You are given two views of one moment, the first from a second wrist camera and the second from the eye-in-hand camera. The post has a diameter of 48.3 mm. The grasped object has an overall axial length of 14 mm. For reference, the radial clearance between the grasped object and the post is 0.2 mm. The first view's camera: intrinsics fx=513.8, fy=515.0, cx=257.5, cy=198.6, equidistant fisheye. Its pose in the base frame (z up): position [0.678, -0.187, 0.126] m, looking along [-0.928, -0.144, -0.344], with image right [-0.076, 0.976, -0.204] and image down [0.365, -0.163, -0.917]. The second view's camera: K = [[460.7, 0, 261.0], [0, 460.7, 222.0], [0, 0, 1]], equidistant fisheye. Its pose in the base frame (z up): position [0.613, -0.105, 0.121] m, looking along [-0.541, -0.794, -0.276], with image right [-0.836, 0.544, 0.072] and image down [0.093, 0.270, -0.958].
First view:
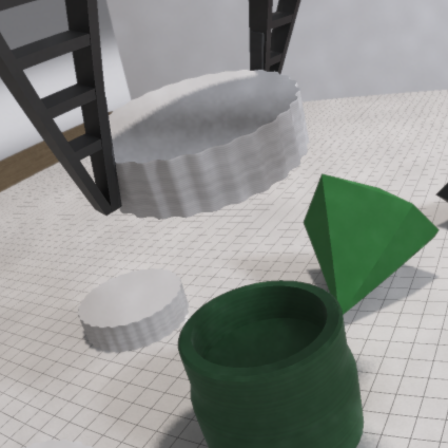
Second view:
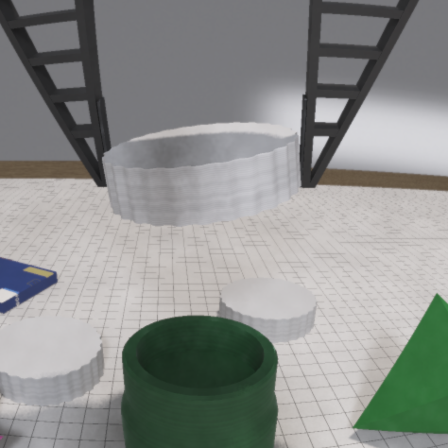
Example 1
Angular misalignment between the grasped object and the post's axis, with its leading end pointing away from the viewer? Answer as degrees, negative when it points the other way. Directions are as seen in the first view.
10
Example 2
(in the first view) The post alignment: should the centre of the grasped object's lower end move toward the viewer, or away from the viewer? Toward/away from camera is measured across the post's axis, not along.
Toward
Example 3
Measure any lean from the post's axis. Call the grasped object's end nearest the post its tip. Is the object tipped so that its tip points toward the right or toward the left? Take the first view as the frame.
Its tip points toward the right.
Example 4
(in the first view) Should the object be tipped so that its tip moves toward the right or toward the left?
Its tip should move toward the left.
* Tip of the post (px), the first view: (258,322)
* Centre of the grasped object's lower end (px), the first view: (204,158)
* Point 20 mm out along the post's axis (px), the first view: (243,262)
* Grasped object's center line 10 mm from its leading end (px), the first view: (194,122)
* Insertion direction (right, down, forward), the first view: [0.20, 0.92, 0.34]
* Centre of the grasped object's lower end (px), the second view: (205,189)
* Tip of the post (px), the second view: (200,350)
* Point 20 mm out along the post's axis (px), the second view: (201,291)
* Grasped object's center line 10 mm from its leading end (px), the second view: (201,154)
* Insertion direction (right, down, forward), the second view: [-0.07, 0.96, 0.28]
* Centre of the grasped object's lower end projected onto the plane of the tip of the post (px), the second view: (200,343)
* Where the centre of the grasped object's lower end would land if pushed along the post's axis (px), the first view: (246,320)
